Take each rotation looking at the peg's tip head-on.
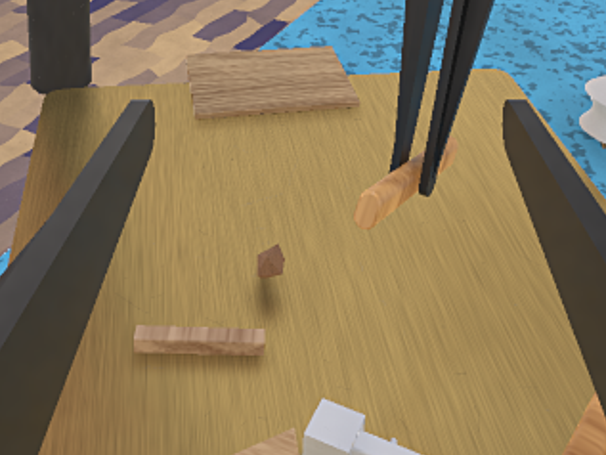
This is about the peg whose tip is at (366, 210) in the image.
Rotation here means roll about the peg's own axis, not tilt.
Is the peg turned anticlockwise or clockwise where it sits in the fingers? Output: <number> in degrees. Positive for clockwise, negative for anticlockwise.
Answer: 8
